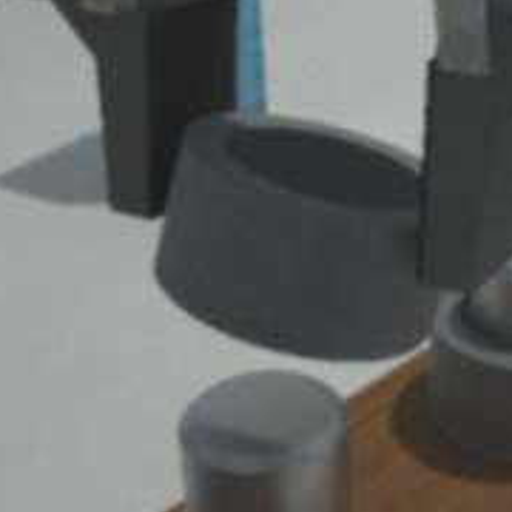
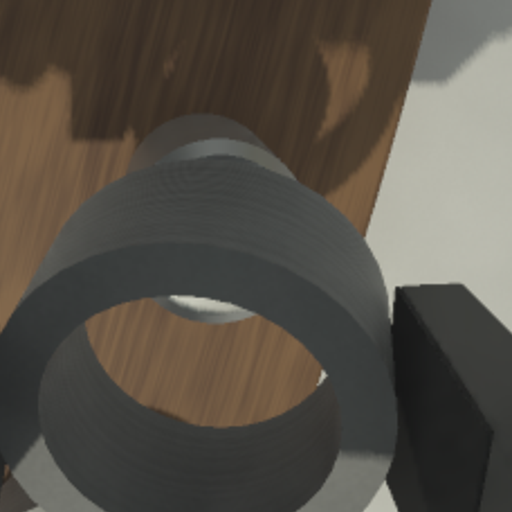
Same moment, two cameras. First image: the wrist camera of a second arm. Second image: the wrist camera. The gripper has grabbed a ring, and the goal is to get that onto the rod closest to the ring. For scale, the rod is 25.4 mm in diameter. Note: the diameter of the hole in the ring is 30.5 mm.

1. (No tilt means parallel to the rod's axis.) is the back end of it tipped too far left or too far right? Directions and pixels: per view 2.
left

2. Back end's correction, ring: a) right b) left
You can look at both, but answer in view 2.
a

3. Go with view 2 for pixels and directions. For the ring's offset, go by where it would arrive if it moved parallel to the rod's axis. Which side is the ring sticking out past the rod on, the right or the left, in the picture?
left

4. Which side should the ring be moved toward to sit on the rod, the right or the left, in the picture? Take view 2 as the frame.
right

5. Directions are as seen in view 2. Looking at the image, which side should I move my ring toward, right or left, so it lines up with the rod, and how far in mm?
Right, 4.2 mm

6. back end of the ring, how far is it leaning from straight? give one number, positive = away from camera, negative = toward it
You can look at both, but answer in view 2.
+9°

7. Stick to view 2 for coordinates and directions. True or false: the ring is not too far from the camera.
False

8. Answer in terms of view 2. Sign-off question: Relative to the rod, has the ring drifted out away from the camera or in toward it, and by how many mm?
Out away from the camera, 5.3 mm
